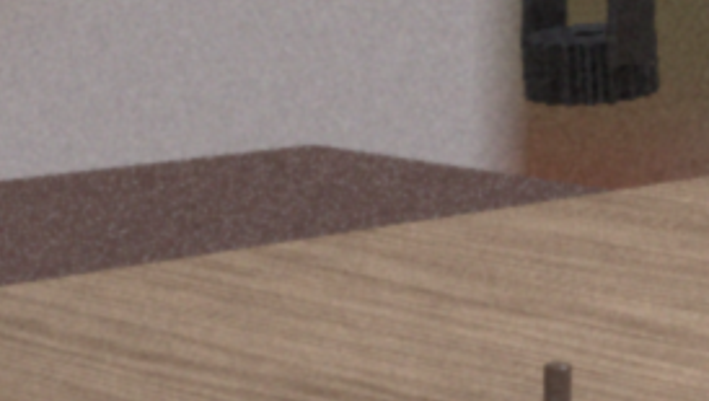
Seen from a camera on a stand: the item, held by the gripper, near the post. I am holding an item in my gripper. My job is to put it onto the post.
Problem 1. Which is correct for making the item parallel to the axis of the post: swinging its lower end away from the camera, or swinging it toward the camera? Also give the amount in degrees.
Toward, 5 degrees
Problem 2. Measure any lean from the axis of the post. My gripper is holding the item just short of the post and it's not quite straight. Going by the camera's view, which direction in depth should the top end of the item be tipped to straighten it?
Away from the camera
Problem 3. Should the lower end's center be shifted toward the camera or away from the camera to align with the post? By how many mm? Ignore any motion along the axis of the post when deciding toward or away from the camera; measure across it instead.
Can't tell exactly from this view: somewhere between 6.0 mm toward and 7.0 mm away. I'd look again from closer, or from another side.
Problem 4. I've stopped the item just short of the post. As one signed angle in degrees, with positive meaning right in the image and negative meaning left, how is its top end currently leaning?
-6°
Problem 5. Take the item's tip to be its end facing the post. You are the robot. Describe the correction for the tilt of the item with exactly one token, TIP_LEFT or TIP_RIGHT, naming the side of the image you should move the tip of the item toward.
TIP_LEFT
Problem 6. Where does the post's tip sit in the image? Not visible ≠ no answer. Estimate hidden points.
[558, 363]
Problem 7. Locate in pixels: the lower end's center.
[591, 93]
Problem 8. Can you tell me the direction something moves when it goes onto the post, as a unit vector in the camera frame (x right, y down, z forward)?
[-0.03, 0.99, 0.12]
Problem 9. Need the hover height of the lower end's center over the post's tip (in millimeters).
69.5 mm
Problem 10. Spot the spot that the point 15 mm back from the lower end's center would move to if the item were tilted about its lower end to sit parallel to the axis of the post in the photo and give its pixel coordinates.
[594, 33]
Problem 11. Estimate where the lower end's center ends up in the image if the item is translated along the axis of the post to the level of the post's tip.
[582, 365]
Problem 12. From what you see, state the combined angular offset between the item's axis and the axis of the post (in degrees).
7 degrees
